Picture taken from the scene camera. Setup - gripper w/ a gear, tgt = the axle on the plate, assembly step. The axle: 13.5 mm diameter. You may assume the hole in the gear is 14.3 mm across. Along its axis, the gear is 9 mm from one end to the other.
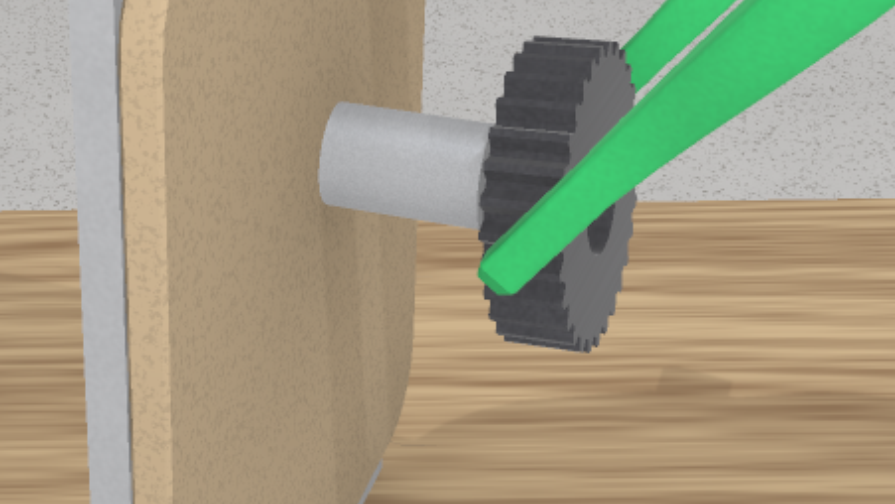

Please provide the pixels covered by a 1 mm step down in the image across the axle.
8.0
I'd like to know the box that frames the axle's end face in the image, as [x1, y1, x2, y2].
[476, 124, 502, 230]
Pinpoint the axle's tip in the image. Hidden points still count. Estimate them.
(489,177)
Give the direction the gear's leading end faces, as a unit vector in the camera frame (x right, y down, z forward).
[-0.88, -0.07, 0.46]
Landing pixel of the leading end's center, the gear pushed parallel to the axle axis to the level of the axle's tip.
(486,182)
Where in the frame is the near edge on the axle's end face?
(479,175)
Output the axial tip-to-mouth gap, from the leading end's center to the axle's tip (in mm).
5.0
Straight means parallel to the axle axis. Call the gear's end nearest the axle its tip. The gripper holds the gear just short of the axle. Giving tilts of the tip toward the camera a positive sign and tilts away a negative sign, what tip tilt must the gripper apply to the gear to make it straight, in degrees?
+6°
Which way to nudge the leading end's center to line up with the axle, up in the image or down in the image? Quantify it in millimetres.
0.7 mm up
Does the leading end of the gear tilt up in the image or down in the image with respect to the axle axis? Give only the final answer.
Down
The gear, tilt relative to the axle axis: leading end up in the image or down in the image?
Down
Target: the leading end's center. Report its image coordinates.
(526,188)
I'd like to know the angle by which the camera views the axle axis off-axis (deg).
79
